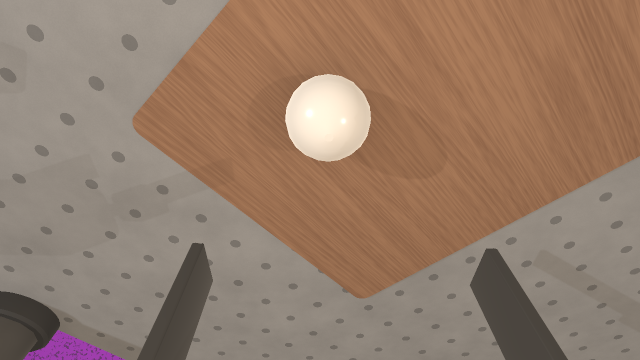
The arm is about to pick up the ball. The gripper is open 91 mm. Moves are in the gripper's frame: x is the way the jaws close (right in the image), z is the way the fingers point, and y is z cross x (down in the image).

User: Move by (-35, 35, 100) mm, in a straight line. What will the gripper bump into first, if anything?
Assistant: Nothing

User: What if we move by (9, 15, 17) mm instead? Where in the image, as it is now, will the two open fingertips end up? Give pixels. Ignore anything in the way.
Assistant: (249, 254) and (469, 258)

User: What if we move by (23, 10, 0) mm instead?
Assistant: (280, 281) and (532, 286)

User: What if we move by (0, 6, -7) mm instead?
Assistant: (206, 291) and (479, 296)

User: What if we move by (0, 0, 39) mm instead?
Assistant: (235, 192) and (439, 197)

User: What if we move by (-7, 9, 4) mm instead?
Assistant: (198, 267) and (445, 272)

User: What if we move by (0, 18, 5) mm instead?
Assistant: (221, 284) and (456, 288)

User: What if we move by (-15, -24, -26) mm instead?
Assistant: (92, 276) and (489, 282)
